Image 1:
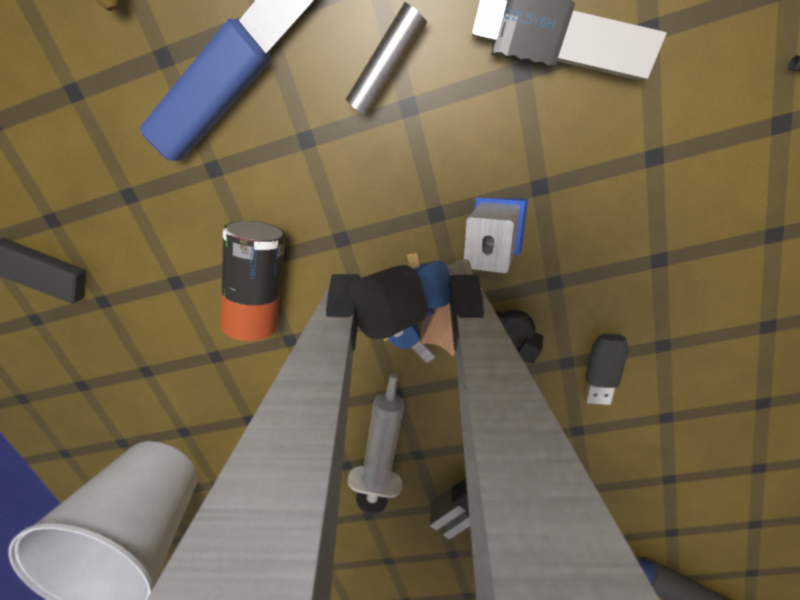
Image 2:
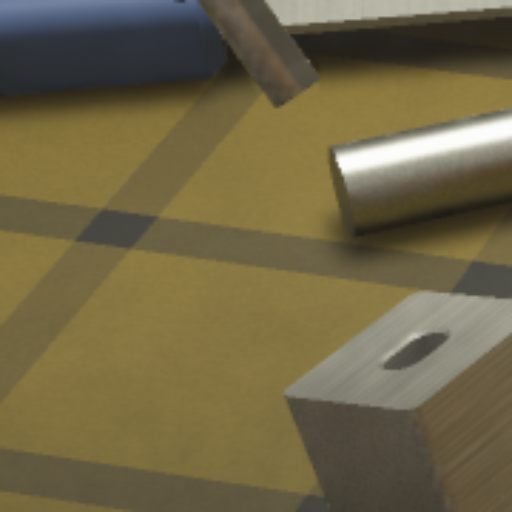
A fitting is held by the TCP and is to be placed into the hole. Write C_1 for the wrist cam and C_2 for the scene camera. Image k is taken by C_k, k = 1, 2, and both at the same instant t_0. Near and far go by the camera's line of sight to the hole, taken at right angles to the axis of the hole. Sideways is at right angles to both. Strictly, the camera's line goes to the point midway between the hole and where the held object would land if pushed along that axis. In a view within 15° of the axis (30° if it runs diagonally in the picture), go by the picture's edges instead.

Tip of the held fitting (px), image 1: (467,268)
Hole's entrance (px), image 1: (487,245)
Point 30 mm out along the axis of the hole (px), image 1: (473,272)
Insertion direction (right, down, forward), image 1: [0.33, -0.40, 0.86]
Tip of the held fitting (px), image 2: (298,94)
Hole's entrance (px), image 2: (414,348)
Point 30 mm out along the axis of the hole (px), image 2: (307,61)
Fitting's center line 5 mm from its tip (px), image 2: (265,48)
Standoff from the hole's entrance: 26.6 mm
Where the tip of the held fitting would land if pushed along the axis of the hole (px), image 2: (393,347)
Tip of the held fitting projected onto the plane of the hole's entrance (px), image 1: (480,245)
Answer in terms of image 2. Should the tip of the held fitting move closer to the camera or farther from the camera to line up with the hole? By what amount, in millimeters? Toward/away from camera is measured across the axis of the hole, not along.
Closer, 1.9 mm
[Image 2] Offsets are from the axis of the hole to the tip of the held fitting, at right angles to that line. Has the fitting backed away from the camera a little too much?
Yes
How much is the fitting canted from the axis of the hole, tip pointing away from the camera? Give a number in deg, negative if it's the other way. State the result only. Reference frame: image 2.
-19.7
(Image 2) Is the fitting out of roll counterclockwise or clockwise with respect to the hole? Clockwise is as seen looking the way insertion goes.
Counterclockwise
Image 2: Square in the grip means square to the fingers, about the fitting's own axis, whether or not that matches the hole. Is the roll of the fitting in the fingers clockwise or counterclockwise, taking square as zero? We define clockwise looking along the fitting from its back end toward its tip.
Counterclockwise
